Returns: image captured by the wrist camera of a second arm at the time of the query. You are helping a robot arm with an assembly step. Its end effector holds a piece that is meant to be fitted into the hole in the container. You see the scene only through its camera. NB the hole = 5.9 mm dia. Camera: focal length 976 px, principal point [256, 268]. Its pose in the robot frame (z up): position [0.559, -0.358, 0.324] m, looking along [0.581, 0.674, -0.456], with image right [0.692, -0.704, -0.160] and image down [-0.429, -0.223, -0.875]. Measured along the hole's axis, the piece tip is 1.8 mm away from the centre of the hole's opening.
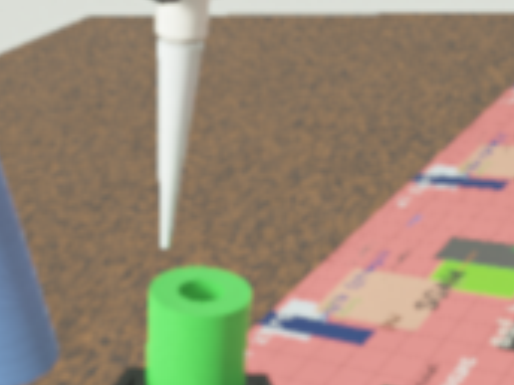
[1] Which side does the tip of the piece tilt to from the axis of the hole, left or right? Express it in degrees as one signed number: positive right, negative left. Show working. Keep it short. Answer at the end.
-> Tip at [165, 246]
20 mm back along its center line: [176, 97]
If it were straight, that would be at [170, 98]
The difference has a component of 6.8 px right
At about 8.26 px/mm, that's 6.8 / 8.26 = 0.8 mm
Its rear end leans asin(0.8 / 20) = 2° that way, so its tip points left
=> -2
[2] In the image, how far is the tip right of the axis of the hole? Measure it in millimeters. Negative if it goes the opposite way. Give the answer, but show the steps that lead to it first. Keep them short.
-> Tip at [165, 246], hole at [200, 290]
Gap along the axis ≈ 1.8 mm
Pushed straight in, it lands at [165, 258]
Its miss has a component of 37.0 px left
Scale that way ≈ 7.85 px/mm
Offset = 37.0 / 7.85 = 4.7 mm
=> -4.7
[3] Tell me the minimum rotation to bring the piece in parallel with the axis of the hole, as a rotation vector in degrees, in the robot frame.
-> [0, -3, 0]
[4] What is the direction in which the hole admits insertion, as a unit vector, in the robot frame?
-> [-0.16, 0.16, -0.97]
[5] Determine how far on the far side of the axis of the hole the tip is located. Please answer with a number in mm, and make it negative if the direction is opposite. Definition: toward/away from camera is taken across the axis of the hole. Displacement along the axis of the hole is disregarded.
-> 8.4
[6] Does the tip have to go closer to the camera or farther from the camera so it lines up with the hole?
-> closer
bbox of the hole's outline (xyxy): [177, 279, 224, 302]
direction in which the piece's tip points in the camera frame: [-0.11, 0.90, 0.42]
